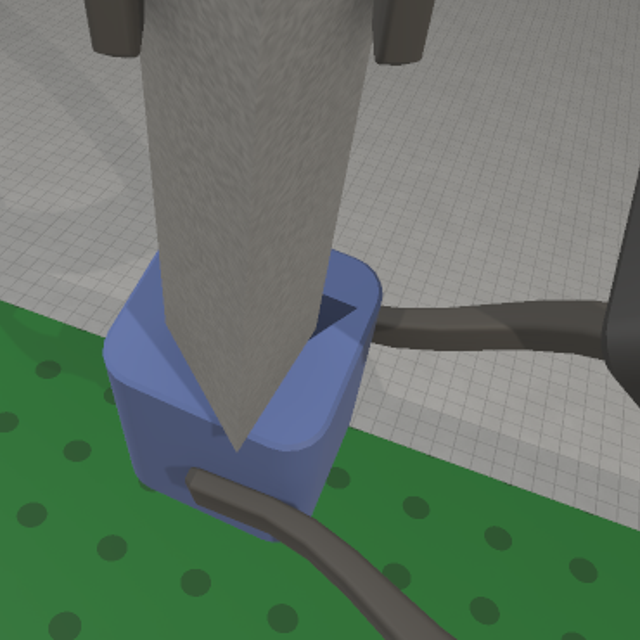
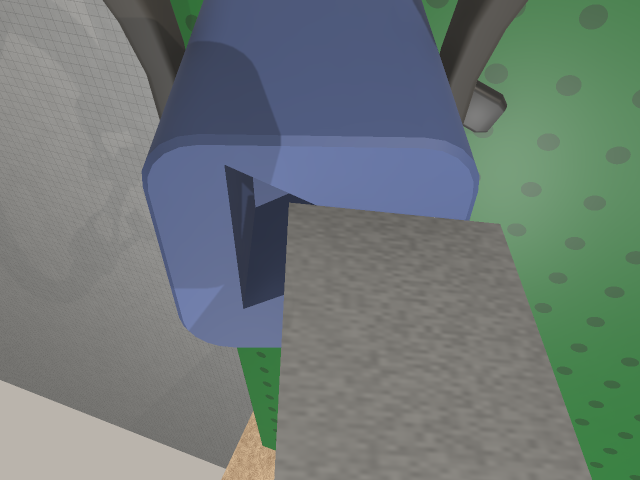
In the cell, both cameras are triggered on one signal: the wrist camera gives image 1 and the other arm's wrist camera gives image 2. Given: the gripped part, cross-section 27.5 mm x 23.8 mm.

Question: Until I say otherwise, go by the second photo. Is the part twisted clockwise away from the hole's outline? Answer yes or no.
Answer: No
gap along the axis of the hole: 1 mm

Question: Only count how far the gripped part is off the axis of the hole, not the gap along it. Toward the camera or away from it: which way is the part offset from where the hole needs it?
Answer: Away
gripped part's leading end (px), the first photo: (239, 366)

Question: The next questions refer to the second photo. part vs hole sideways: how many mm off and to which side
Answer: 12 mm, right
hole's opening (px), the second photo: (295, 247)
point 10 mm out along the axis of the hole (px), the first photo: (272, 288)
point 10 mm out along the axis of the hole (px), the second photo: (292, 306)
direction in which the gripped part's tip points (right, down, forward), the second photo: [-0.01, -0.69, 0.72]
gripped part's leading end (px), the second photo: (383, 255)
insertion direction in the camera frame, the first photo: [-0.03, 0.57, 0.82]
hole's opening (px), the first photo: (270, 315)
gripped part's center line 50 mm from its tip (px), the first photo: (247, 210)
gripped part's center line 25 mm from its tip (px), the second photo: (404, 431)
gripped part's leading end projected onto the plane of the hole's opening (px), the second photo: (382, 252)

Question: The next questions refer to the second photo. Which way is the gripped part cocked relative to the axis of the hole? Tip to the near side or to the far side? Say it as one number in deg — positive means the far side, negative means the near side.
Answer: 1
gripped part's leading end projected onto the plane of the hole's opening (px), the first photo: (239, 367)
